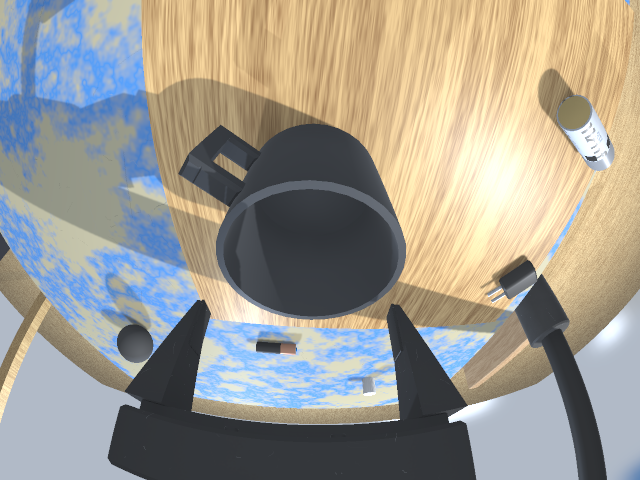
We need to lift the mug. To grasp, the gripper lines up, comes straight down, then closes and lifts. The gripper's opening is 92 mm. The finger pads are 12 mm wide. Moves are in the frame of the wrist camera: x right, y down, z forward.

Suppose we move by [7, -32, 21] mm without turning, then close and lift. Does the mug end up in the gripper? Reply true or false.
true
